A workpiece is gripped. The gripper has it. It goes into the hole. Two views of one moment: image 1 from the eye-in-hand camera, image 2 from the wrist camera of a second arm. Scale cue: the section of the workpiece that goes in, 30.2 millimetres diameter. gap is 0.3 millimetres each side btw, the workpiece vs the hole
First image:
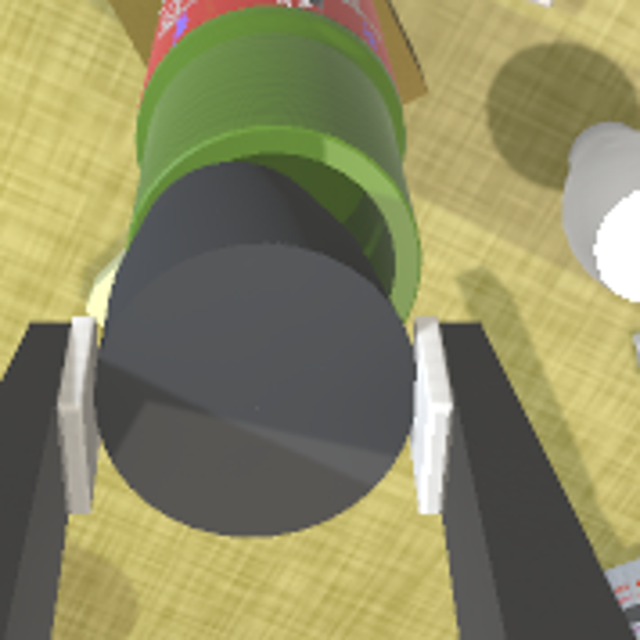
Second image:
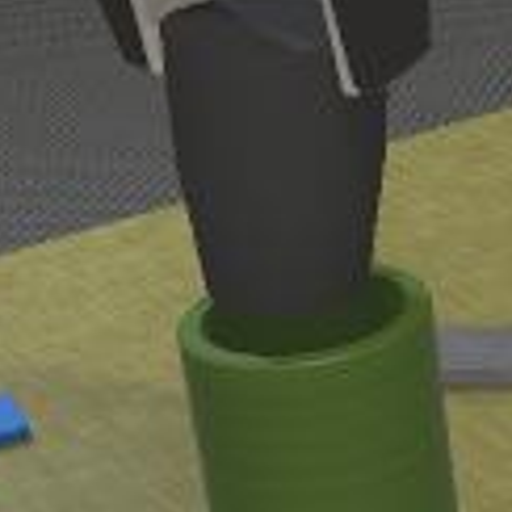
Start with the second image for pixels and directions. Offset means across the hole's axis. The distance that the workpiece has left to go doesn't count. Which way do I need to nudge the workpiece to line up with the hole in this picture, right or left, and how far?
Right, 1.8 mm

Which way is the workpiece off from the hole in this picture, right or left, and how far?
Left, 1.8 mm

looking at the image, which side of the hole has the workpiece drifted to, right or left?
left

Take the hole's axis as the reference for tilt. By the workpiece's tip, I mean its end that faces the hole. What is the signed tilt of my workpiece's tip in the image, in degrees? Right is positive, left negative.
-5°

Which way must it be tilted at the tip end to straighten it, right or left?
right

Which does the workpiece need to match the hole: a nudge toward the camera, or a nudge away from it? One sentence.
It needs a nudge toward the camera.

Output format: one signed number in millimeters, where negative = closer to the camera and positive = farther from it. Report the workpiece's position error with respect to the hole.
5.5

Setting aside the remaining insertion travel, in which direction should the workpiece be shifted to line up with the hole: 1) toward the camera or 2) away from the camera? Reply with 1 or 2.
1
